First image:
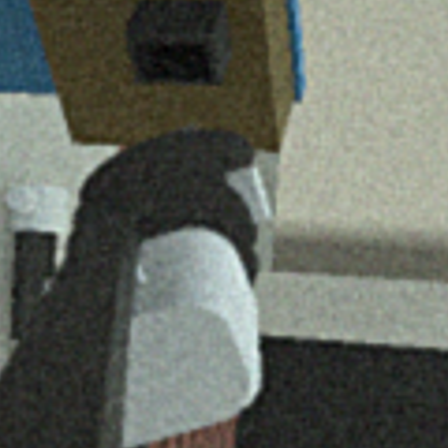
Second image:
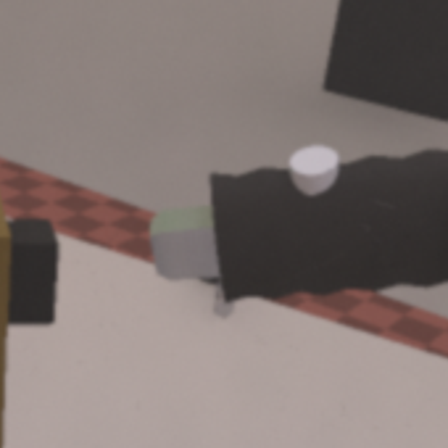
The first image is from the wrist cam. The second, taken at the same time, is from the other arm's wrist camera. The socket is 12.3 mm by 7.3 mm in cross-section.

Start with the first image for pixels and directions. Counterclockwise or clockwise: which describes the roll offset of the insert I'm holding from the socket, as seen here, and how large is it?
Counterclockwise, 14°.

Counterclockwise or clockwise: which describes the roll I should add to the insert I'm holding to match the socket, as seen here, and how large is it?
Clockwise, 14°.

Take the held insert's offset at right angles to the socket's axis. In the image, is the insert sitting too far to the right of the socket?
Yes

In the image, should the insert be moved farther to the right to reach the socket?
No

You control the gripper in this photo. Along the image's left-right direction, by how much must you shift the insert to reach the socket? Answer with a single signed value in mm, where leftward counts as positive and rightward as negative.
+4.0 mm

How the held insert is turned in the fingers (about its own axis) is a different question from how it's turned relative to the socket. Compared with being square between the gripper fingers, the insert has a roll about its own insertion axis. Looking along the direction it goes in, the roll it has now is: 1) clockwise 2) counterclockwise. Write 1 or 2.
2

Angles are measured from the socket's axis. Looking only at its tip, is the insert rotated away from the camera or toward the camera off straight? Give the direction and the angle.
Away from the camera, 22°

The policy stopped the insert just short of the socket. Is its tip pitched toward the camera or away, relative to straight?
Its tip is pitched away from the camera.

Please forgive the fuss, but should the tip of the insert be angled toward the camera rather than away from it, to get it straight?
Yes

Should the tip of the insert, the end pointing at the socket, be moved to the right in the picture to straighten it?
Yes

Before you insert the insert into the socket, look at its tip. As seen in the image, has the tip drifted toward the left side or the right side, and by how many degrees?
The left side, 4 degrees
